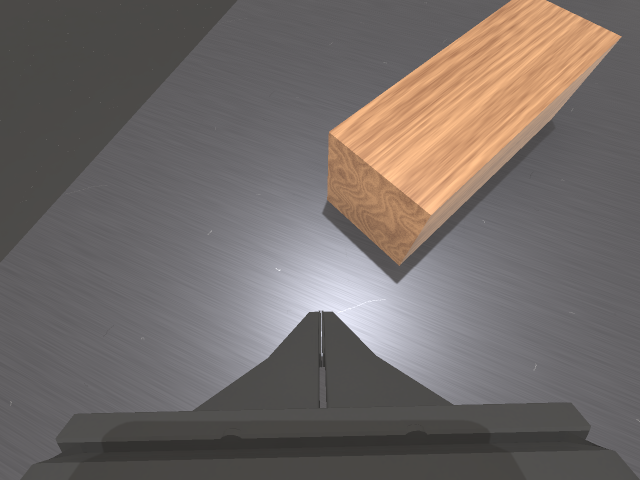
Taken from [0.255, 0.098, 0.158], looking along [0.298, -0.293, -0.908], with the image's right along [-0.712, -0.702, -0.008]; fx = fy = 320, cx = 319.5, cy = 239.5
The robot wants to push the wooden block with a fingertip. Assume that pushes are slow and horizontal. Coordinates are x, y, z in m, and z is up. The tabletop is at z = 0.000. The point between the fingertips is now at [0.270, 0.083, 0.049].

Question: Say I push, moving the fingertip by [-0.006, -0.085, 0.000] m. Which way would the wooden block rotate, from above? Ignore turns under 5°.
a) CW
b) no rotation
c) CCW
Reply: c

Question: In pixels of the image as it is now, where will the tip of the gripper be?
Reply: [474, 178]
